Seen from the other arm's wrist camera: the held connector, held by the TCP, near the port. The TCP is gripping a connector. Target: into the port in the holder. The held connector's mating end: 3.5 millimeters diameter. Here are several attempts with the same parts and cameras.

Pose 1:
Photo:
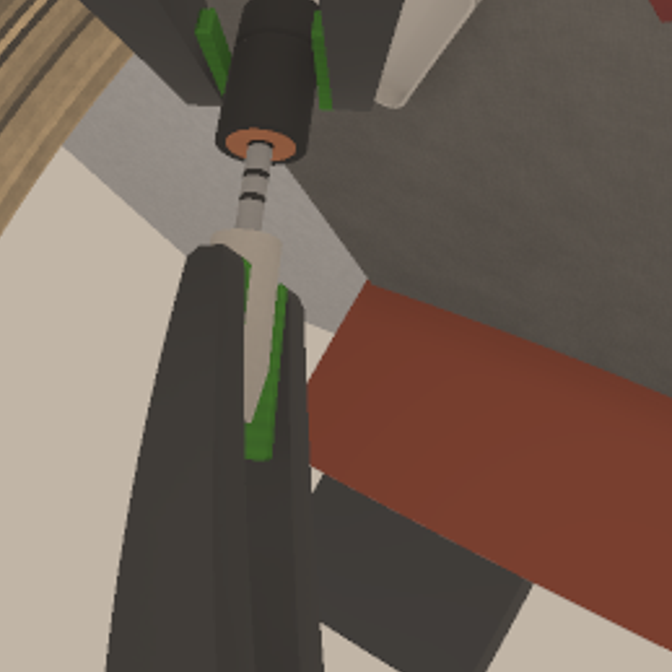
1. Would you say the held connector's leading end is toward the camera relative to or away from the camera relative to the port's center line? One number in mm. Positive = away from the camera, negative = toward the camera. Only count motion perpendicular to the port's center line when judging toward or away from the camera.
0.0

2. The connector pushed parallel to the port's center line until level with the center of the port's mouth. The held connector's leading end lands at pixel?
(260, 145)

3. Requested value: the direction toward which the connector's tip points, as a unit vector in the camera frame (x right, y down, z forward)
[0.07, -1.00, 0.02]

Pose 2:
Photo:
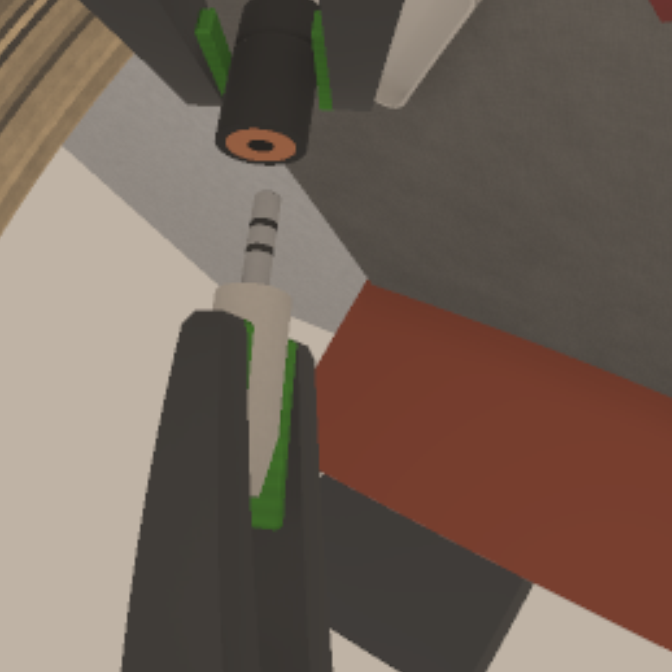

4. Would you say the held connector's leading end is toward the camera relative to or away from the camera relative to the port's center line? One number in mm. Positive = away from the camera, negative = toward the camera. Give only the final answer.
-3.8

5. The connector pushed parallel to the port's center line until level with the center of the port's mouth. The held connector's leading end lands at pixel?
(277, 134)

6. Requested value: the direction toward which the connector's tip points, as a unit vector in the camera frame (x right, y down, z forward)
[0.06, -0.99, 0.13]

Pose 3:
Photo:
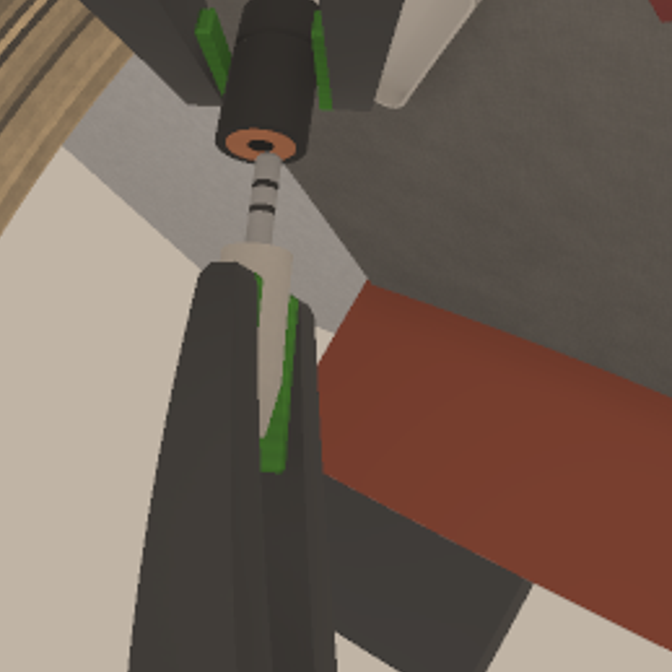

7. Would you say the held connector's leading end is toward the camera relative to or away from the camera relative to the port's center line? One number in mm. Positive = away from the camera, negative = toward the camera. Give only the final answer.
-0.8

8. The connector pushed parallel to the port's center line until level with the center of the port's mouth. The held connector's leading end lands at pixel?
(271, 144)

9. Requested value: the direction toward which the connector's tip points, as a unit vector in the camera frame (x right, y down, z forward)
[0.07, -1.00, 0.00]

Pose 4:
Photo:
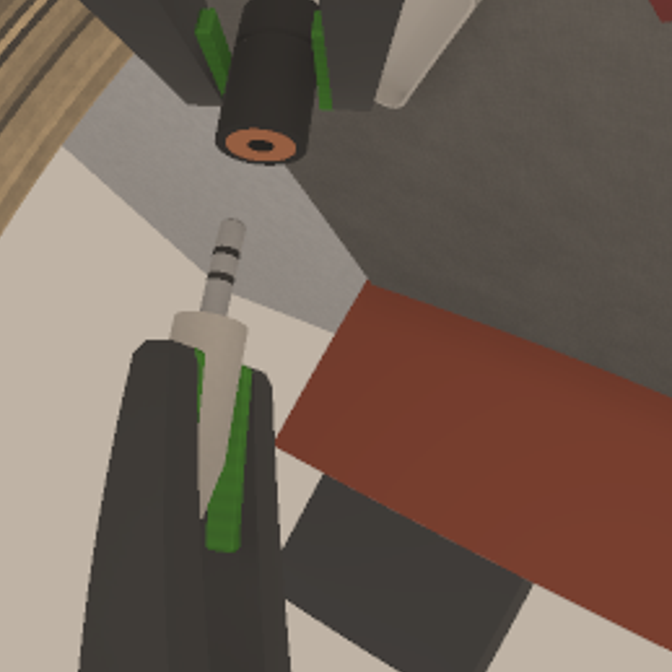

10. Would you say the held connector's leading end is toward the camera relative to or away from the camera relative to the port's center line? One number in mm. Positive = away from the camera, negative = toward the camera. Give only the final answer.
-1.0

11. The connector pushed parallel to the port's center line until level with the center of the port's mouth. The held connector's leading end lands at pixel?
(247, 140)

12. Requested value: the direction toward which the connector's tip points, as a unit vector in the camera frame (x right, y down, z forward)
[0.13, -0.98, 0.13]

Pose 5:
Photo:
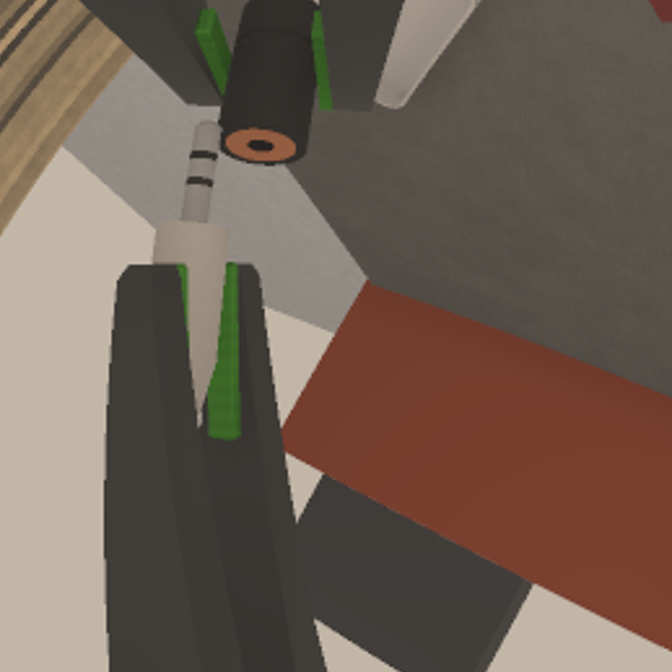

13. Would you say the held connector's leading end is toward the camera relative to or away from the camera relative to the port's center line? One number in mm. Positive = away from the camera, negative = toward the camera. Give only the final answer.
-5.1

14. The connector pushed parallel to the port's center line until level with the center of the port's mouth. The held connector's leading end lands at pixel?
(209, 121)

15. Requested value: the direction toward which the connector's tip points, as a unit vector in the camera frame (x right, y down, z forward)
[0.11, -0.98, -0.14]

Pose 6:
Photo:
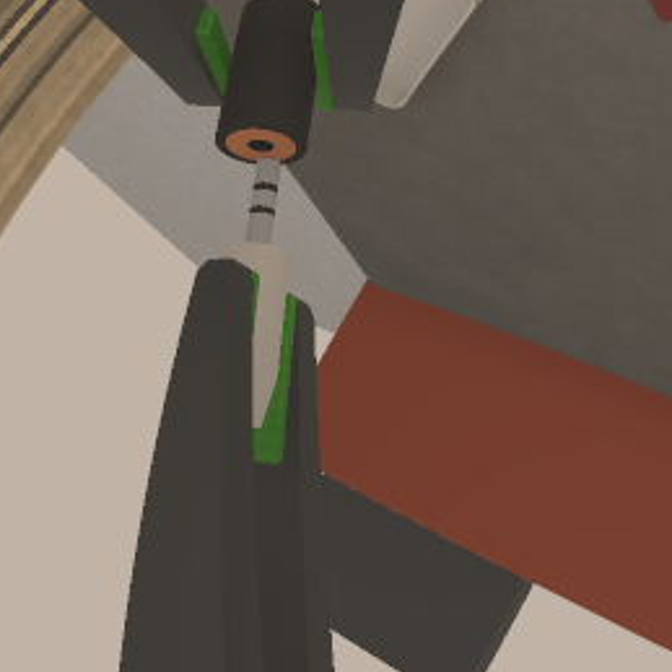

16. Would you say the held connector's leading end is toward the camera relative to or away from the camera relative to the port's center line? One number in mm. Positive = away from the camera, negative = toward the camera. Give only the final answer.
3.4

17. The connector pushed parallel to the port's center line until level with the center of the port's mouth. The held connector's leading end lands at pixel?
(270, 157)

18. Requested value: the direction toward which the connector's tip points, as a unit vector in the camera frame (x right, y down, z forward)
[0.08, -1.00, 0.01]
